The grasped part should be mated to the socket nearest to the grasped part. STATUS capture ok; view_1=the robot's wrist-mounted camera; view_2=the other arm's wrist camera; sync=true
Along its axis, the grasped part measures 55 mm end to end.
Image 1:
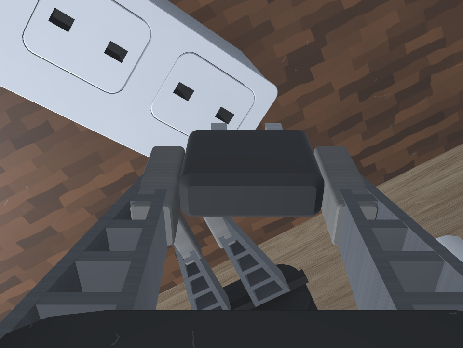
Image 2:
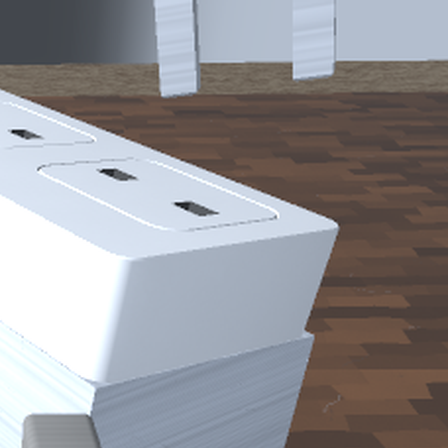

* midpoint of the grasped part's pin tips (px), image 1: (246, 127)
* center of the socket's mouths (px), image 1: (204, 103)
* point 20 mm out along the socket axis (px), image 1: (216, 117)
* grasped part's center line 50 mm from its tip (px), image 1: (251, 192)
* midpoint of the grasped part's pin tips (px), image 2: (245, 86)
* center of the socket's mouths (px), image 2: (154, 190)
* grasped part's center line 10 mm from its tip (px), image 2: (243, 23)
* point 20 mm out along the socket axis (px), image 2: (179, 81)
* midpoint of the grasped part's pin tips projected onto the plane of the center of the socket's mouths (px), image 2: (212, 209)
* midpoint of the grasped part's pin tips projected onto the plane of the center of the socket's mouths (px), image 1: (231, 111)
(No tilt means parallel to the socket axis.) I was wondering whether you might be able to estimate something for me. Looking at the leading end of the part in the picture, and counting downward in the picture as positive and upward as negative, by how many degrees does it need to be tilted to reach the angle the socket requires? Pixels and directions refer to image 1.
+4°
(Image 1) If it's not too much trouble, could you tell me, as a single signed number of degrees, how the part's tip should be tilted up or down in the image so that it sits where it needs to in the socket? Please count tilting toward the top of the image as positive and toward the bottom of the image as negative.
-4°
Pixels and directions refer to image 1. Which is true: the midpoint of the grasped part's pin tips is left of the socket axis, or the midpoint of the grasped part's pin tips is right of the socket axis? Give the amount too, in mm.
right, 12.1 mm
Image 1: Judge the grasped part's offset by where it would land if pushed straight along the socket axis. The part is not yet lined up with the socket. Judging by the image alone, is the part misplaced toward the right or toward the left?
Toward the right
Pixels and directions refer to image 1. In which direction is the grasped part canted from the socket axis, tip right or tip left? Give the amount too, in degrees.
right, 16°
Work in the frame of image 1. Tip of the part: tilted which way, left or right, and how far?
16° to the right
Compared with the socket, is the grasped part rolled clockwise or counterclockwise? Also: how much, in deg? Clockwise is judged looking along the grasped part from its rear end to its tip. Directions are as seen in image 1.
counterclockwise, 35°
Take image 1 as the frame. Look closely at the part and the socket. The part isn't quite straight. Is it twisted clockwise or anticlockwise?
anticlockwise
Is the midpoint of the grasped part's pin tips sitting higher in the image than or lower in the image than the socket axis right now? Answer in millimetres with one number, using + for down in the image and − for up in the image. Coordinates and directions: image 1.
+4.6
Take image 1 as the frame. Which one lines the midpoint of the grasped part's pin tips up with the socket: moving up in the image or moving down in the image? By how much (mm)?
up, 4.6 mm
